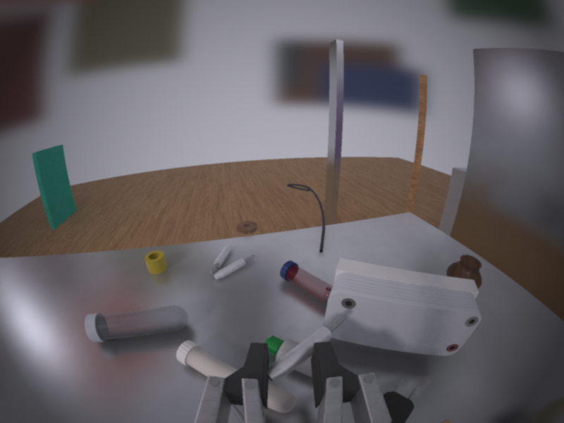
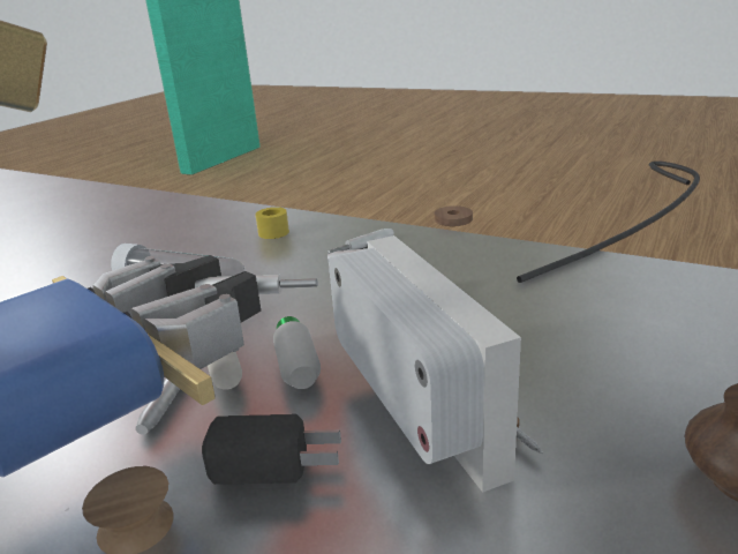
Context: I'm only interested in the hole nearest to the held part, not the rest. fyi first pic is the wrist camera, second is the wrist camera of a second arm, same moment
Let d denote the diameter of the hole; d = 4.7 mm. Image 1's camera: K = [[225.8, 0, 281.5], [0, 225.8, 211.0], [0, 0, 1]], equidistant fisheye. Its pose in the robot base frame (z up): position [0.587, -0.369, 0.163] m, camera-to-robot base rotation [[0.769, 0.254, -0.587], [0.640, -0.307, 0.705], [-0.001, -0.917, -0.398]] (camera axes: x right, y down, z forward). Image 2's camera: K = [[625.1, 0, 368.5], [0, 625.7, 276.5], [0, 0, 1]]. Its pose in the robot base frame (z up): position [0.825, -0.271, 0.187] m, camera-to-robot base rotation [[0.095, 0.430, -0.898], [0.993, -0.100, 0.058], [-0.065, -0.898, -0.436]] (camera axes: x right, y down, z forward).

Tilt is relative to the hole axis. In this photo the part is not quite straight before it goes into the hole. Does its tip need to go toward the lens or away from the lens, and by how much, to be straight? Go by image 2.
Away from the lens, 24°

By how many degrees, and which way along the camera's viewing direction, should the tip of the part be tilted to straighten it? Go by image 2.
24° away from the camera

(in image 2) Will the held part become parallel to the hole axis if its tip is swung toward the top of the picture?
Yes

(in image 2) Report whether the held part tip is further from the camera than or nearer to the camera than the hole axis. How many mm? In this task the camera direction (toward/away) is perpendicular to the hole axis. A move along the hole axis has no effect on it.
Further, 0.1 mm
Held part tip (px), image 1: (345, 315)
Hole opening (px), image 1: (348, 303)
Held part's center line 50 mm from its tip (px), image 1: (281, 367)
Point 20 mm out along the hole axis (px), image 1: (342, 327)
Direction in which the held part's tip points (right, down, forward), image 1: [0.76, -0.27, 0.60]
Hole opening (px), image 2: (338, 277)
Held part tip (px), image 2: (317, 282)
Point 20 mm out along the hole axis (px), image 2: (297, 286)
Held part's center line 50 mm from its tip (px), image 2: (213, 286)
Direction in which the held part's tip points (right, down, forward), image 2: [1.00, -0.04, -0.09]
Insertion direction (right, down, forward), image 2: [0.93, -0.22, 0.31]
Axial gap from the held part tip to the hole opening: 10.2 mm
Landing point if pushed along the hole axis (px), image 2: (338, 277)
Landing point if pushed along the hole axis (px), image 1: (348, 303)
